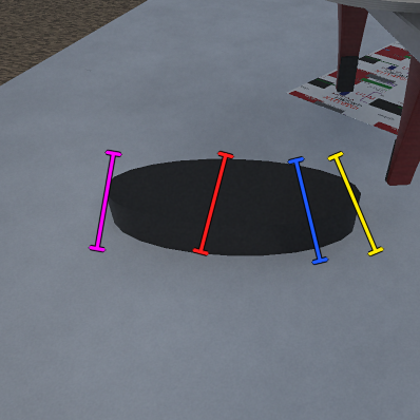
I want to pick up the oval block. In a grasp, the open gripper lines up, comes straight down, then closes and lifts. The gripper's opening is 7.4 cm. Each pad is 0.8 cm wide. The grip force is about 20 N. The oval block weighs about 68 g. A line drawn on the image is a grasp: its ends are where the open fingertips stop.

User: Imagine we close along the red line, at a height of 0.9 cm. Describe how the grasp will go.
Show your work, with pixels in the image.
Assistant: Open fingertips: [200, 251] and [225, 155]
Way in: clear.
The fingers overlap it by 0.8 cm from their tips.
Width at the pads: 4.9 cm
Once gripped, the pads press on it head-on.
Weight: about 68 g
Center of mass: [233, 204], 1.0 cm horizontally from the middle of where it's gripped
The pads can hold that.
Answer: It's held firmly, and lifts cleanly.
